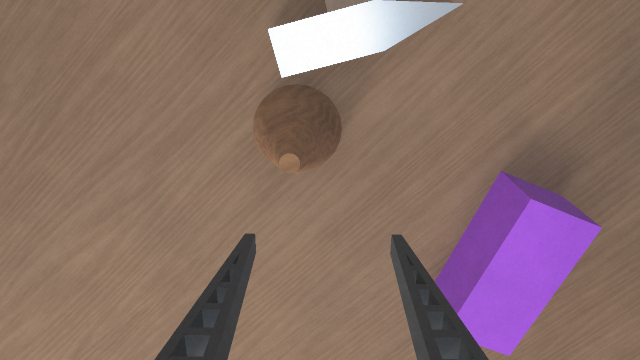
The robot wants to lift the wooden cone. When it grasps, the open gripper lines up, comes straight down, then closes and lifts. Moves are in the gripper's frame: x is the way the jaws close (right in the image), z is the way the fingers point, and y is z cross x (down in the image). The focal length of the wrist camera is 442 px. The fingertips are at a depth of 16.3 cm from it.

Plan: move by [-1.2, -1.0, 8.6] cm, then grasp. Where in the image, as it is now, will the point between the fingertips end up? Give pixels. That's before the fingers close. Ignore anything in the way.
[301, 148]

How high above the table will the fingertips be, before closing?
4.3 cm

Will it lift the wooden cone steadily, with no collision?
Yes
